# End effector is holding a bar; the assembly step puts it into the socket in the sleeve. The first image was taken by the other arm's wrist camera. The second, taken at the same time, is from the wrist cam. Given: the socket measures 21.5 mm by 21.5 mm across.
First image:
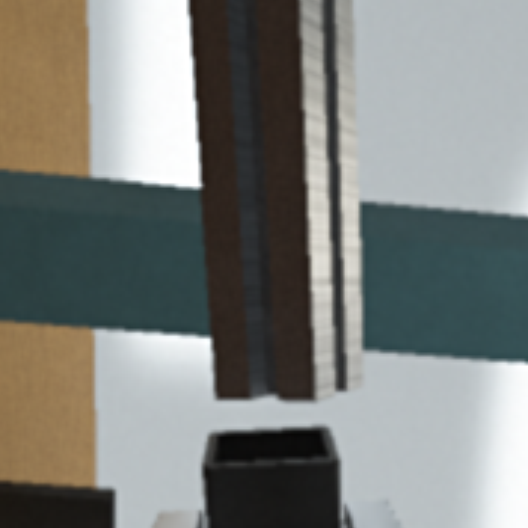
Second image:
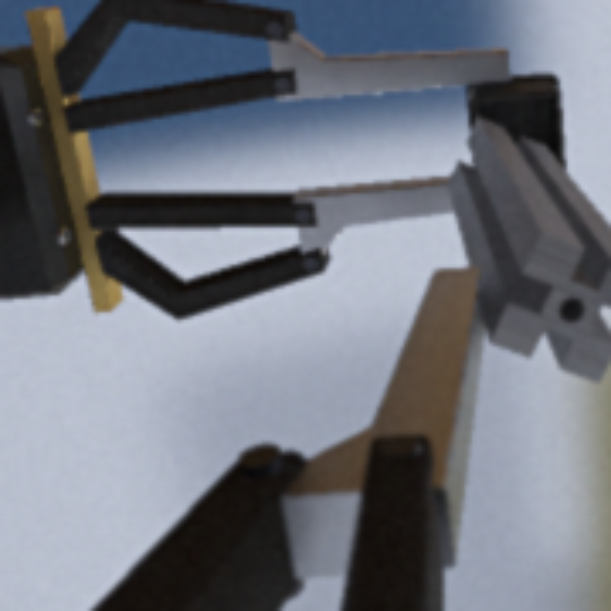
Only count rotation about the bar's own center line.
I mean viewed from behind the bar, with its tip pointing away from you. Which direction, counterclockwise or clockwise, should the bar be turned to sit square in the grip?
Counterclockwise
